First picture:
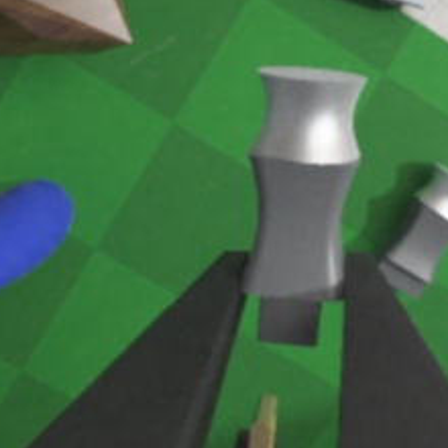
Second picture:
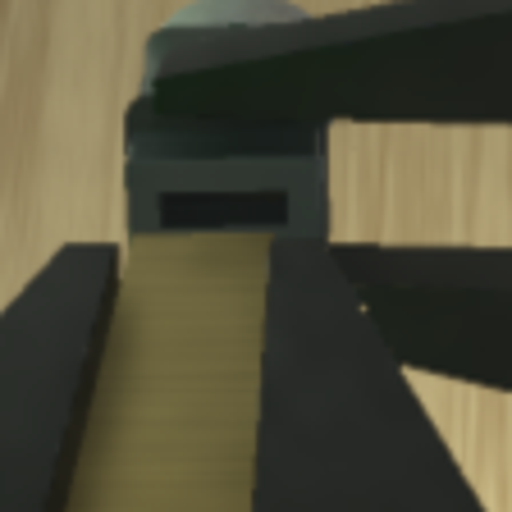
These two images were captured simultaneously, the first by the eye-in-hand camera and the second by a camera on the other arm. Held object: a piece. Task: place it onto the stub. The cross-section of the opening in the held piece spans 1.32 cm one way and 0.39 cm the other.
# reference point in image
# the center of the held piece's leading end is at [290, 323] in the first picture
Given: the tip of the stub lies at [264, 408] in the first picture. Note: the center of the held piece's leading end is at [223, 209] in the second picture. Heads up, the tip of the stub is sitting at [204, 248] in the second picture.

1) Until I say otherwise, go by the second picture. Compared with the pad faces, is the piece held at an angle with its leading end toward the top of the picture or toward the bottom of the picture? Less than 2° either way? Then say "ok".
Up
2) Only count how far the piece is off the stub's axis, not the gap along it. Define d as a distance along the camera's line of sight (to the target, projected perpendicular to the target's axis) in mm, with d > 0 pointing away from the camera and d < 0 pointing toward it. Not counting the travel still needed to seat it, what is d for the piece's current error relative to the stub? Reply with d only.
3.4
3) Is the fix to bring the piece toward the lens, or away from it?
Toward the lens, 3.4 mm.
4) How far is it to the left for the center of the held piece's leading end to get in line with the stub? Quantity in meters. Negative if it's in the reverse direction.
0.0013
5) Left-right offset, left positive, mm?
-1.3 mm
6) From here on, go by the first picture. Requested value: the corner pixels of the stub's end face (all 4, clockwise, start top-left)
[263, 394], [272, 395], [266, 423], [256, 422]
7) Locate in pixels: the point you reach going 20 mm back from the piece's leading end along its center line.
[299, 220]
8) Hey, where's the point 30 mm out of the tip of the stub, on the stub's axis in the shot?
[277, 258]
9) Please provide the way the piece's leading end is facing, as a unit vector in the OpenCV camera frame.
[-0.09, 0.98, 0.17]
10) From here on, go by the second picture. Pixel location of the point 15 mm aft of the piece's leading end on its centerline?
[230, 156]
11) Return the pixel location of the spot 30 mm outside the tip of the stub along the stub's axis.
[220, 134]
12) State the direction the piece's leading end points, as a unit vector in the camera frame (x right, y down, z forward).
[-0.02, 0.29, -0.96]
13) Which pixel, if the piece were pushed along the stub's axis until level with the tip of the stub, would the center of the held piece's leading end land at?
[213, 284]
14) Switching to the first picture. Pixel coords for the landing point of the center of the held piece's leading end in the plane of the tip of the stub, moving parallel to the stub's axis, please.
[283, 411]
